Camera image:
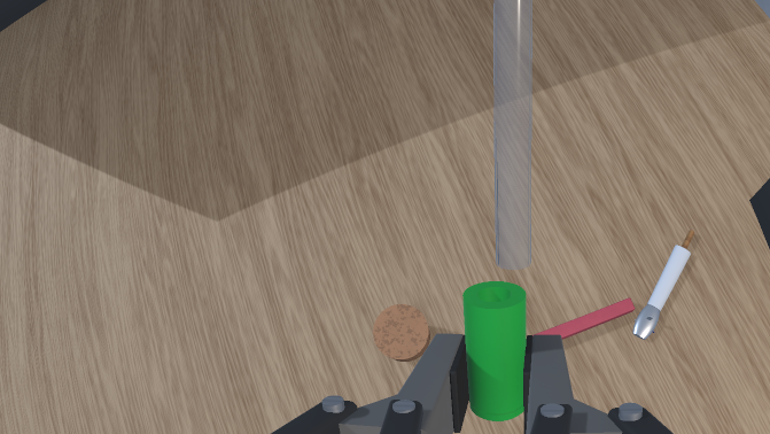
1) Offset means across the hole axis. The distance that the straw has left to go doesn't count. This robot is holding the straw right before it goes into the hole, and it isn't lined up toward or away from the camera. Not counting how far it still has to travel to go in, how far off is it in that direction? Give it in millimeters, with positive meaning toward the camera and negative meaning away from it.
+7.3 mm
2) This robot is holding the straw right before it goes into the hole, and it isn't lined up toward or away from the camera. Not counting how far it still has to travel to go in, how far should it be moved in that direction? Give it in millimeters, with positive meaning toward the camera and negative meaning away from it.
-7.3 mm
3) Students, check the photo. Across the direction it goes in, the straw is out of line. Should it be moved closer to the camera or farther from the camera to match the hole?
Farther
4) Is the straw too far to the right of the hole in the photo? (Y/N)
Y
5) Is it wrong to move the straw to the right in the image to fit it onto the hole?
Yes
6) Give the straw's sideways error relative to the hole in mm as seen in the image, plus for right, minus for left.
+4.7 mm
